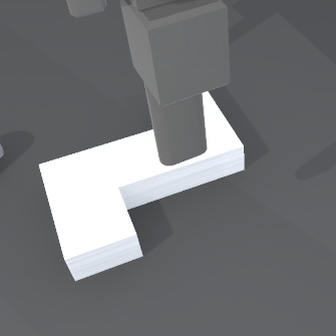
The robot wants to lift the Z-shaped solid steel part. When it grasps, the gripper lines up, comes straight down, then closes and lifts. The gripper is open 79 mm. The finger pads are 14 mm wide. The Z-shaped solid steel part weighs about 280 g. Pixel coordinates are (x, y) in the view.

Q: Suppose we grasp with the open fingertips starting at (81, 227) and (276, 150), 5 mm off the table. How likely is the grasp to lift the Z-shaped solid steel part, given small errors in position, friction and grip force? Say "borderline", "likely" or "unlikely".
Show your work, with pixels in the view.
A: Way in: a finger hits the Z-shaped solid steel part at (64, 206).
Answer: unlikely
